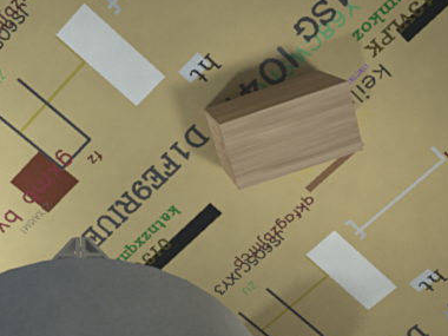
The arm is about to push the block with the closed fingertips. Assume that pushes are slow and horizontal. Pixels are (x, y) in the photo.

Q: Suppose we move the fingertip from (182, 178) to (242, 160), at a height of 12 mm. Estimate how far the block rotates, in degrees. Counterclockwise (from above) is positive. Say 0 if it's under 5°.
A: 10
